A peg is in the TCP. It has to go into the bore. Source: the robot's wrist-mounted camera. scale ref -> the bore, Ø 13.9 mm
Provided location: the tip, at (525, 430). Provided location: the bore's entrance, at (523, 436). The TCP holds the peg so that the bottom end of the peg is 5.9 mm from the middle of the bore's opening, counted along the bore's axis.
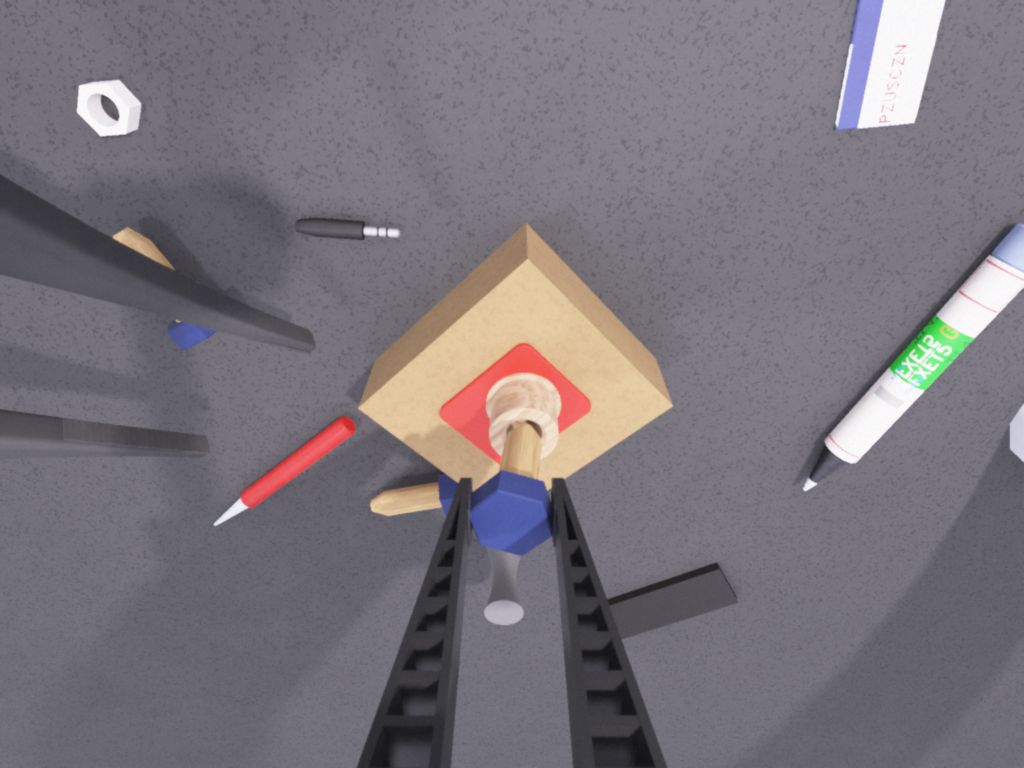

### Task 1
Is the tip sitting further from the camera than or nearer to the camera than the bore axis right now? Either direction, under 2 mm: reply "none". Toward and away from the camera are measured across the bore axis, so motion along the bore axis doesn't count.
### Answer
Nearer
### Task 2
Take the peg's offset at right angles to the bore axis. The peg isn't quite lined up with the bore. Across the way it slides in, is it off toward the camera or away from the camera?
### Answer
toward
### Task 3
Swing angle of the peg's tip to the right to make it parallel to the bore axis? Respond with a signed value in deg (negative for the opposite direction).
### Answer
-6
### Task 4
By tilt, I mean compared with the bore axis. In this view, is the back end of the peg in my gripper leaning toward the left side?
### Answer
Yes
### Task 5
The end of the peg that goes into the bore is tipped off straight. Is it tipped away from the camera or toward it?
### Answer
away
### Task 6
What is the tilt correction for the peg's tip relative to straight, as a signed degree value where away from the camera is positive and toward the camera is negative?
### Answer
-4°
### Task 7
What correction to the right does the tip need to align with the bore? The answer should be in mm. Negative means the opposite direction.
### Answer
-0.5
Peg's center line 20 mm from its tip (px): (519, 465)
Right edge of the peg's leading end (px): (533, 430)
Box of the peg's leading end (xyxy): [516, 423, 533, 437]
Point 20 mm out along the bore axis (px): (524, 473)
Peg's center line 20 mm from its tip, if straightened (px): (525, 468)
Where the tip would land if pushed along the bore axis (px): (524, 420)
